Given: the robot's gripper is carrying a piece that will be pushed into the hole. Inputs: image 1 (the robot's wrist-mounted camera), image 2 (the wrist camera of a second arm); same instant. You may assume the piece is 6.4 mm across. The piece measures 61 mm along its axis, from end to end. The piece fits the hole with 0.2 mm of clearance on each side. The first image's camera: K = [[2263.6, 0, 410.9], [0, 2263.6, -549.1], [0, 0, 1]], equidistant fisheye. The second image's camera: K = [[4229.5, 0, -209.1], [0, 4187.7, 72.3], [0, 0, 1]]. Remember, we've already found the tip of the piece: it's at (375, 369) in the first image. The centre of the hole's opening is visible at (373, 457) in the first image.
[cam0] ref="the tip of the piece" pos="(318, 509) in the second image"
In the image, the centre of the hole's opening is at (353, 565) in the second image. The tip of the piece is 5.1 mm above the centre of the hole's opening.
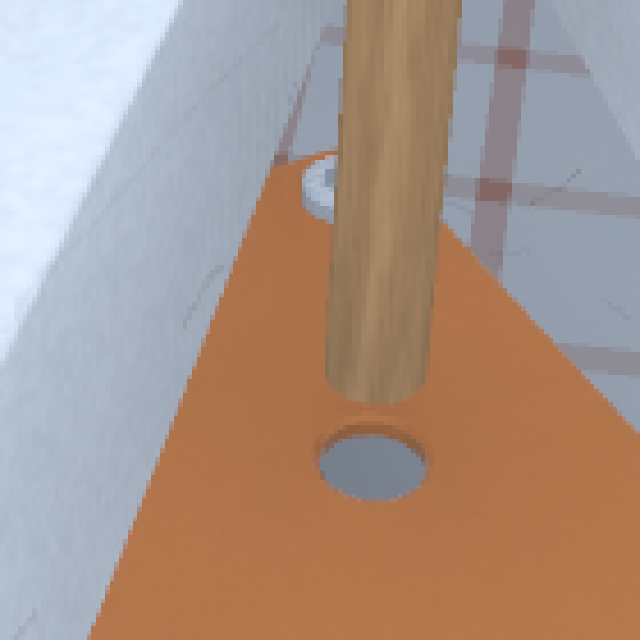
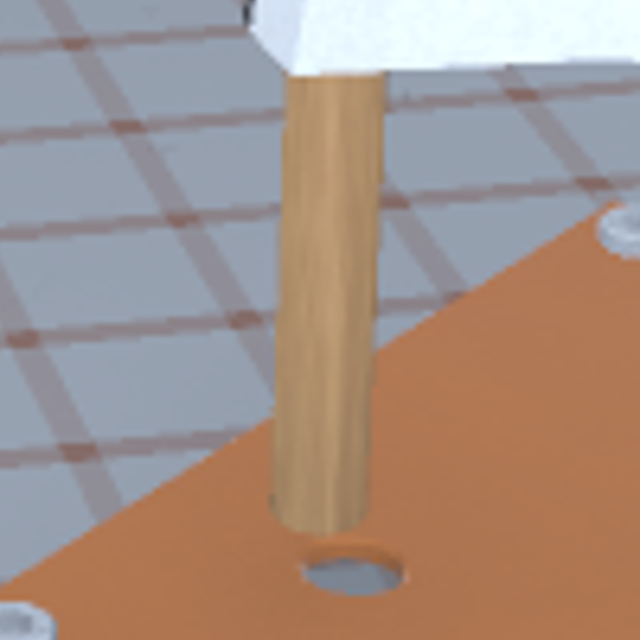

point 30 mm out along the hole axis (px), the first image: (407, 94)
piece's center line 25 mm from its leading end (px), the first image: (400, 53)
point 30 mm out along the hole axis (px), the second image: (380, 170)
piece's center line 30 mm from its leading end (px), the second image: (334, 109)
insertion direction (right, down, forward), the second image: [0.00, 0.91, 0.42]
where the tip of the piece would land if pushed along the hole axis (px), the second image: (314, 573)
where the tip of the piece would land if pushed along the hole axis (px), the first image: (370, 423)
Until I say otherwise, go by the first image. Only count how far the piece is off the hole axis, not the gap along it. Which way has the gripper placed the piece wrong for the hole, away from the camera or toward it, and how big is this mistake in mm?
Away from the camera, 2.9 mm.
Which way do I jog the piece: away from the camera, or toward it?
toward
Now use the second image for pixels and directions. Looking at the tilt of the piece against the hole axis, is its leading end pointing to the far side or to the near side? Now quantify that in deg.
far side, 1.0°
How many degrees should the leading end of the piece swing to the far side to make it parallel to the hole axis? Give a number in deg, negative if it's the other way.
-1.0
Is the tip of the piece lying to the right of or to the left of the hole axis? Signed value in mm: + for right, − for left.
-2.5
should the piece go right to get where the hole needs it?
yes
